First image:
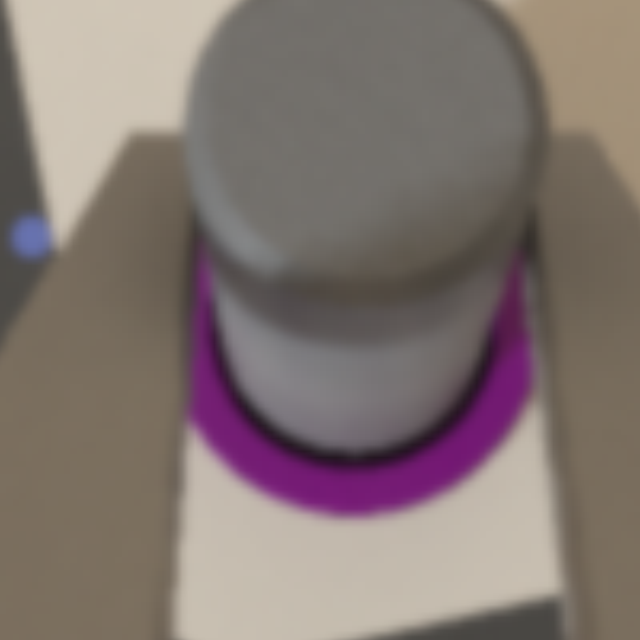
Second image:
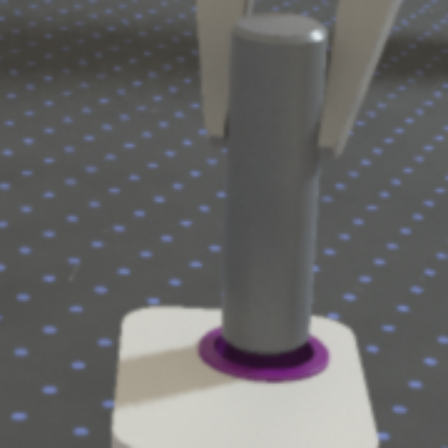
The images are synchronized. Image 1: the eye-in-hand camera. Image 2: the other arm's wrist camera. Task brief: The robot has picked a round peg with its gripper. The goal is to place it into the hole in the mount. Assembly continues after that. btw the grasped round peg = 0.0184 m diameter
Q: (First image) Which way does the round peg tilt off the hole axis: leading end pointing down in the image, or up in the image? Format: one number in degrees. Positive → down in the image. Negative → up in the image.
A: 3
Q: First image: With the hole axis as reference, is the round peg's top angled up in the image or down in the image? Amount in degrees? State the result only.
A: Up, 3°
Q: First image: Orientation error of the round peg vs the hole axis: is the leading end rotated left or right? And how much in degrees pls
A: Left, 2°
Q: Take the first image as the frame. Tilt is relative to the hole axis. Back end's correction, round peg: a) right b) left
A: b
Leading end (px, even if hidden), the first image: (352, 321)
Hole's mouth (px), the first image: (353, 321)
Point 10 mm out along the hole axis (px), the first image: (349, 307)
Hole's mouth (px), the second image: (264, 348)
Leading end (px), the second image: (265, 337)
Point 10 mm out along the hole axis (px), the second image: (268, 303)
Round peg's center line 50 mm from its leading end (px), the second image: (275, 106)
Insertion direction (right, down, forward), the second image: [-0.09, 0.91, 0.39]
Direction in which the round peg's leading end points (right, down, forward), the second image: [-0.05, 0.90, 0.44]
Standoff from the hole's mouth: 2 mm
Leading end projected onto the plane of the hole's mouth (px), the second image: (264, 347)
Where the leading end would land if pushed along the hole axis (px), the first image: (353, 324)
